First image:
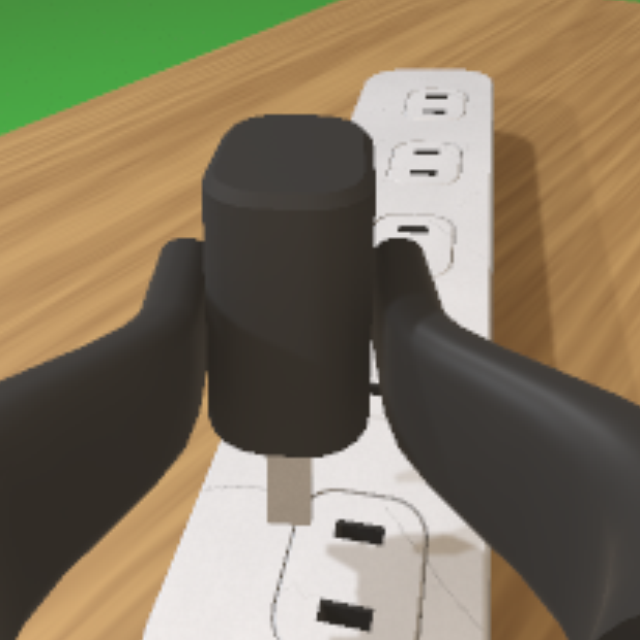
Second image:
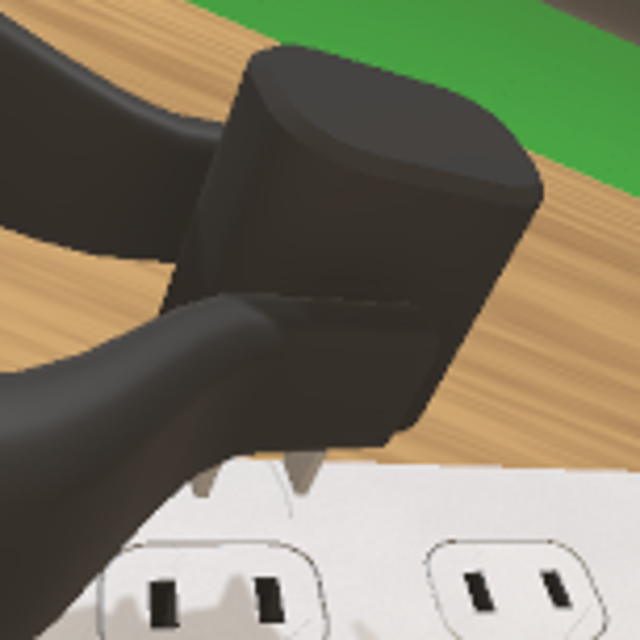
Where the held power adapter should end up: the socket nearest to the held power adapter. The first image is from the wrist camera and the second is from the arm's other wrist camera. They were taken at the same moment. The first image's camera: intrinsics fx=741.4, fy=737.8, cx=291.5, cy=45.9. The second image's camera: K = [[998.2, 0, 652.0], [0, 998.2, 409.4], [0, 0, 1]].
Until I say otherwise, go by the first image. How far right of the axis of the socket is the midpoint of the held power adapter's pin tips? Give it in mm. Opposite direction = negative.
-7.4
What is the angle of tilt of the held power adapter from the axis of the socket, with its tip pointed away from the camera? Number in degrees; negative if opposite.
-6
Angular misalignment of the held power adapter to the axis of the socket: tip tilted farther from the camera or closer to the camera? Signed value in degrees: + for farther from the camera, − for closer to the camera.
-6
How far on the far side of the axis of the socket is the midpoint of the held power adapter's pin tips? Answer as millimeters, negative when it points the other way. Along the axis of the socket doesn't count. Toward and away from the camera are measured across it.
+4.7
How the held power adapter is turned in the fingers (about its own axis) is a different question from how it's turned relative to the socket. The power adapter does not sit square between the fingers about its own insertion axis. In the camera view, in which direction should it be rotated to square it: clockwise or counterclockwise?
Counterclockwise
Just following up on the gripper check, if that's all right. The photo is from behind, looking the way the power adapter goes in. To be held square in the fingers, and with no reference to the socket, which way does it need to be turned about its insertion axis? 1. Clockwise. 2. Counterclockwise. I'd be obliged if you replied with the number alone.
2
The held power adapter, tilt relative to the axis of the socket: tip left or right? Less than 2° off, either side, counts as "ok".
Left
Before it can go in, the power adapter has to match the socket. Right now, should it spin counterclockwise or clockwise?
clockwise
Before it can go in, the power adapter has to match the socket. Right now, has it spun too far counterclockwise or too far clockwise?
counterclockwise
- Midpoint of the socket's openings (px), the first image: (352, 571)
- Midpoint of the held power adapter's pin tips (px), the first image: (293, 486)
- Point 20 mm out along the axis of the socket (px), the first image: (342, 474)
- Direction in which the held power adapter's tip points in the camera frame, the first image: [0.00, 0.97, 0.24]
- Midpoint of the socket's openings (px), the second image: (217, 602)
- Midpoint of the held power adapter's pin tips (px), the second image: (245, 480)
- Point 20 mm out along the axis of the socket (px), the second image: (243, 488)
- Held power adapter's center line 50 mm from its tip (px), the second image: (393, 157)
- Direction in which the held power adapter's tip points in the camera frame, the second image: [-0.51, 0.71, 0.49]
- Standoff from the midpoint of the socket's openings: 13.5 mm
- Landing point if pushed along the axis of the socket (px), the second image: (228, 553)
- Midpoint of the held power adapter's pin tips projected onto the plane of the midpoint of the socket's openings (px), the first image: (301, 548)
